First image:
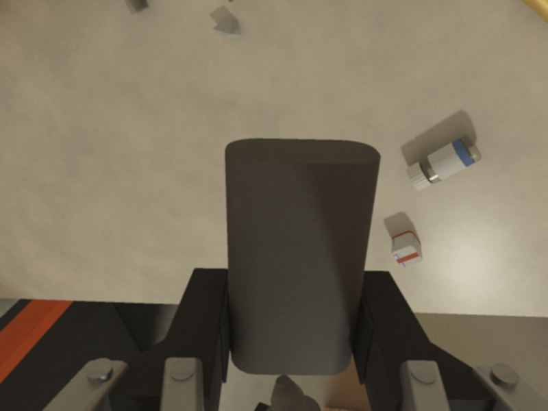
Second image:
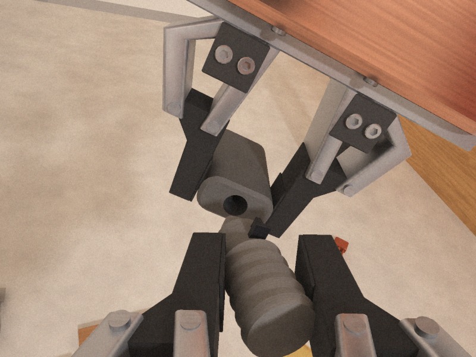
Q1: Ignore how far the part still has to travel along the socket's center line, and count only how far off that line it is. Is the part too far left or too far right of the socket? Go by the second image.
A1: left
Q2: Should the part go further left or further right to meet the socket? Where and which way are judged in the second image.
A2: right
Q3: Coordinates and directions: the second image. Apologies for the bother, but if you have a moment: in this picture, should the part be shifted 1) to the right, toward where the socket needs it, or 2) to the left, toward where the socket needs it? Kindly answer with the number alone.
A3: 1
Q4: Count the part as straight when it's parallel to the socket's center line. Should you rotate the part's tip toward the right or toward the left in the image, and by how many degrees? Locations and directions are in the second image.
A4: Toward the right, 16°
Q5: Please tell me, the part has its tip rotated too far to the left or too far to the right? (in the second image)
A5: Too far to the left.
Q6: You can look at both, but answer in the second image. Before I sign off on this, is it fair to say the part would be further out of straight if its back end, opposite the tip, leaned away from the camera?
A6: No
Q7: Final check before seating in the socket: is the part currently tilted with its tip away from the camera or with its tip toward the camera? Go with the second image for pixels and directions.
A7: It is tilted with its tip 3° away from the camera.
